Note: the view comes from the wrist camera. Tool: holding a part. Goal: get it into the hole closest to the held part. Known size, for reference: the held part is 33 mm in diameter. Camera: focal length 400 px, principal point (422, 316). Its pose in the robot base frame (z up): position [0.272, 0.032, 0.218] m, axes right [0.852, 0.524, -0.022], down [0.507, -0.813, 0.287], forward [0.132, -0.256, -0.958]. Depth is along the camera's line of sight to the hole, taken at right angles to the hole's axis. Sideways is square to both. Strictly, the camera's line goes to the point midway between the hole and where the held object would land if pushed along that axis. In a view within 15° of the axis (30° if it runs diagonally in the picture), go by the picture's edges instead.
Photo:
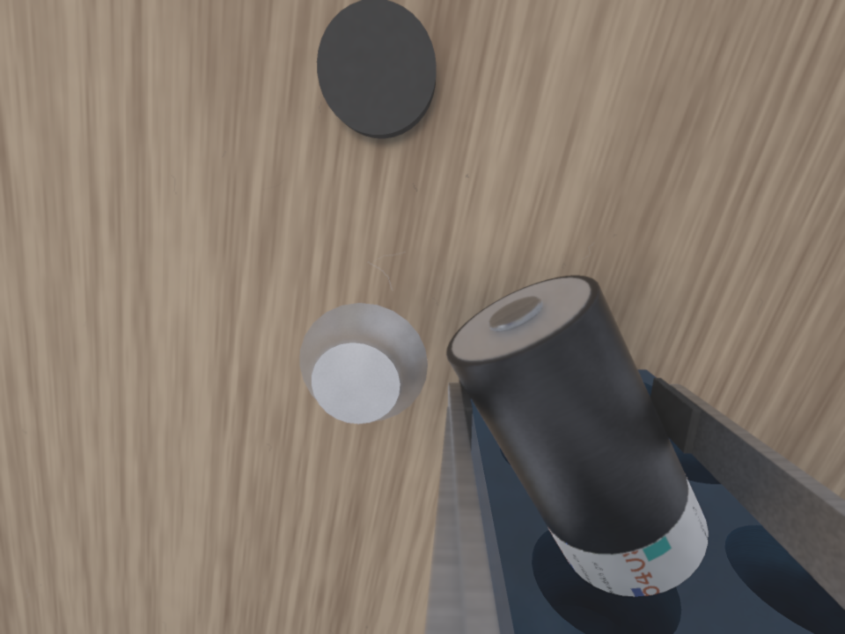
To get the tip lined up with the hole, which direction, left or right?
Left

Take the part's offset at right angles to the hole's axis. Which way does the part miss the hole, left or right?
right

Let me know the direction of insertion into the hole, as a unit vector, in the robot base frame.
[0.53, -0.85, 0.00]

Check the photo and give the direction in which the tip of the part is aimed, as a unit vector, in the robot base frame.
[0.88, -0.48, -0.01]

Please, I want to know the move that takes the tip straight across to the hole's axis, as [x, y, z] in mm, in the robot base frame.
[-3.4, -2.1, -0.4]

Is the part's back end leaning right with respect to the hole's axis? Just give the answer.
No

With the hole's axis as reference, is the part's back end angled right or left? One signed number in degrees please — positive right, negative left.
-25
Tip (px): (627, 527)
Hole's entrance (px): (601, 575)
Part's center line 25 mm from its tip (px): (586, 449)
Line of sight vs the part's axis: 41°
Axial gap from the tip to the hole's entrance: 15.6 mm
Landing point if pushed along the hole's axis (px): (618, 577)
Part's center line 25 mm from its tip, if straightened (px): (643, 436)
